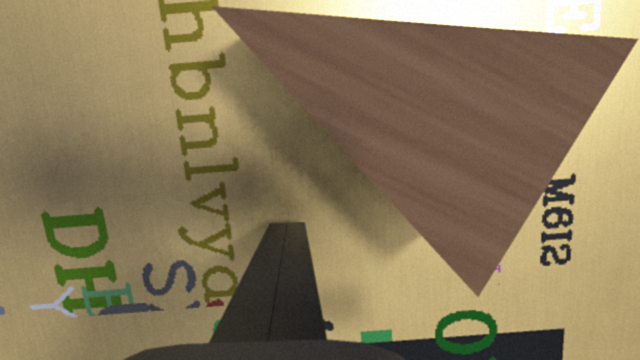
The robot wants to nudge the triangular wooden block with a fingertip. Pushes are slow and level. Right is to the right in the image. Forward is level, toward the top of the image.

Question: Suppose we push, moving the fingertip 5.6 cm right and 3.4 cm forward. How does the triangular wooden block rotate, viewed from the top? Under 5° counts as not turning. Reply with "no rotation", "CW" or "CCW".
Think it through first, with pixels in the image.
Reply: The push goes from (287, 227) to (478, 116).
In the image, it goes mostly right.
The center of mass is at (420, 115). Projected to the push's height, it's at (406, 111).
The push's line passes below the center of mass.
Pushing right, below the center of mass, turns it counterclockwise.
Answer: CCW

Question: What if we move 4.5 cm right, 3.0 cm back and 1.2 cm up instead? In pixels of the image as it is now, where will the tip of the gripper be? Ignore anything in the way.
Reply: (439, 335)

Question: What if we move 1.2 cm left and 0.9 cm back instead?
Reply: (250, 253)
